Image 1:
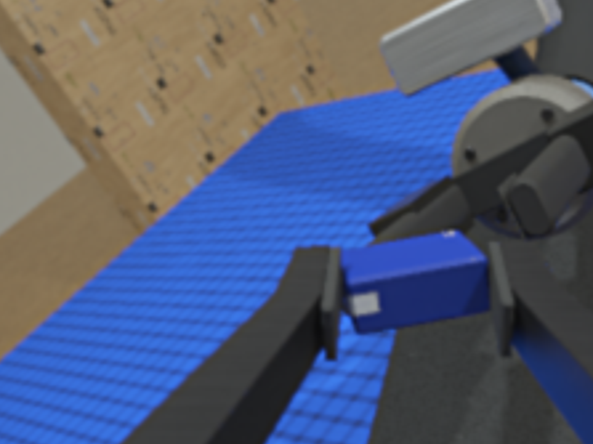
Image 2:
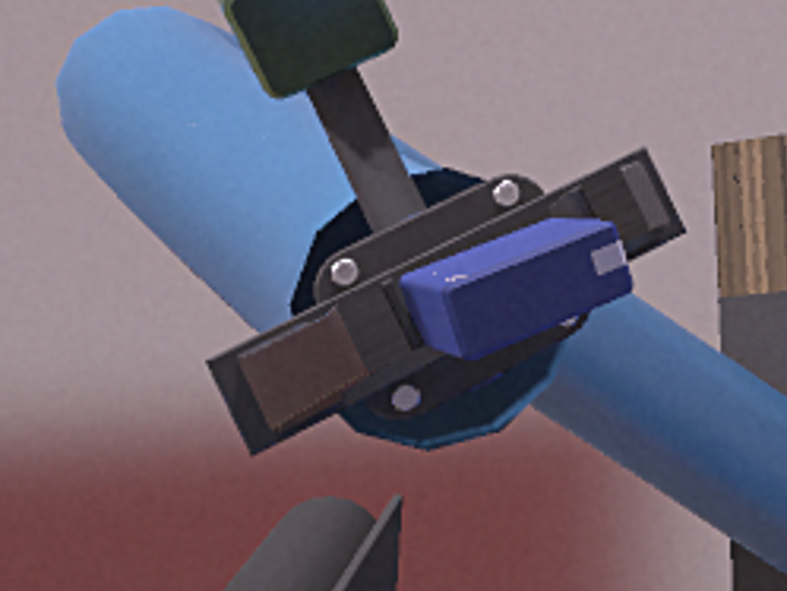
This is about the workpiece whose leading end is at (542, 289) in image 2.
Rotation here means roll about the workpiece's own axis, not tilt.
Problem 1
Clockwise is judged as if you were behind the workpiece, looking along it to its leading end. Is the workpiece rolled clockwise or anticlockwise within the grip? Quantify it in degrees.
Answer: 7 degrees anticlockwise

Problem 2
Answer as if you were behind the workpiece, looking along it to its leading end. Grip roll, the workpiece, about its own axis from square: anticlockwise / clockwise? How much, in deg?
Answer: 7 degrees anticlockwise

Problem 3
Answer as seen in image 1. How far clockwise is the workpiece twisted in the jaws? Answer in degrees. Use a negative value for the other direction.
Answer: -7
